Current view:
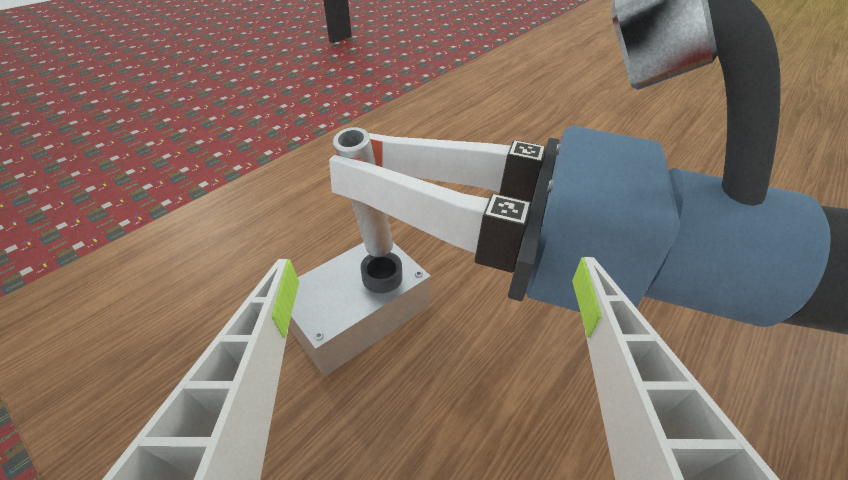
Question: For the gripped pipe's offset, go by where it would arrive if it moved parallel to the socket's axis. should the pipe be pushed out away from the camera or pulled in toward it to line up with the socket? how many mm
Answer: pulled in toward the camera, 7.7 mm

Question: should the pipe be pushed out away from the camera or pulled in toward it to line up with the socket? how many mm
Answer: pulled in toward the camera, 7.7 mm

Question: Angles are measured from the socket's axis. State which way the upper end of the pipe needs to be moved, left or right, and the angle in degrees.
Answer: Right, 6 degrees

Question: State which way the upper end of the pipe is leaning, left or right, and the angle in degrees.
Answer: Left, 6 degrees

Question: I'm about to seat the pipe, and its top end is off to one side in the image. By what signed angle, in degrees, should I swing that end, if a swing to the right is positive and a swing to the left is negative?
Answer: 6°

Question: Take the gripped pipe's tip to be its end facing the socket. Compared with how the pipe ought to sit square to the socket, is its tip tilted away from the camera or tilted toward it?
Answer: Away from the camera

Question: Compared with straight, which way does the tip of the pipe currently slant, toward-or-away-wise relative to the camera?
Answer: Away from the camera
